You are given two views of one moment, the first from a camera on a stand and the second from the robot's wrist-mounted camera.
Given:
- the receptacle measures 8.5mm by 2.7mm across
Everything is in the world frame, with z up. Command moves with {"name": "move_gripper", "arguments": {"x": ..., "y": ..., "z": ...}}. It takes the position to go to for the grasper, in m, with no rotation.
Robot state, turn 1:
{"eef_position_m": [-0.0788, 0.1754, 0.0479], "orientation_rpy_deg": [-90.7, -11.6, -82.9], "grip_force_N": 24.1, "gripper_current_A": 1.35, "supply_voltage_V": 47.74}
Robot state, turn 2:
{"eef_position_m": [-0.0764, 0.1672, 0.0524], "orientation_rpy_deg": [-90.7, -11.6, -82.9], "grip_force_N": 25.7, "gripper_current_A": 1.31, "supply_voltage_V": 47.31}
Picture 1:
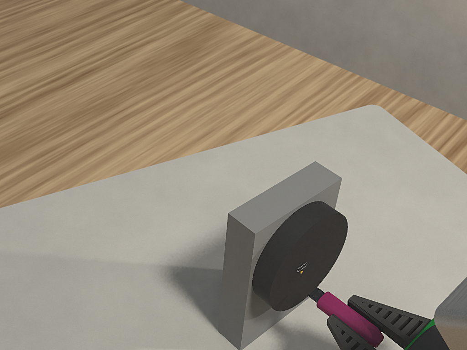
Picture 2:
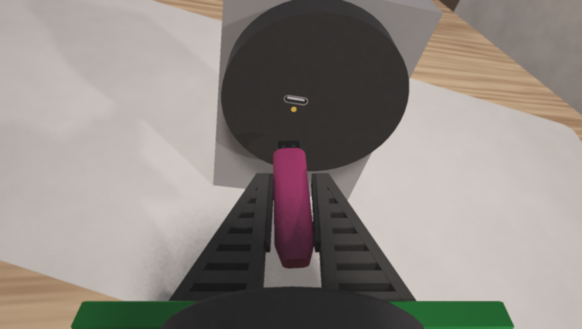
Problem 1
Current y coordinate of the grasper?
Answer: 0.1672 m
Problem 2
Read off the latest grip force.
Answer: 25.7 N
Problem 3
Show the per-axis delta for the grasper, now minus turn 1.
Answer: [0.0024, -0.0082, 0.0045]
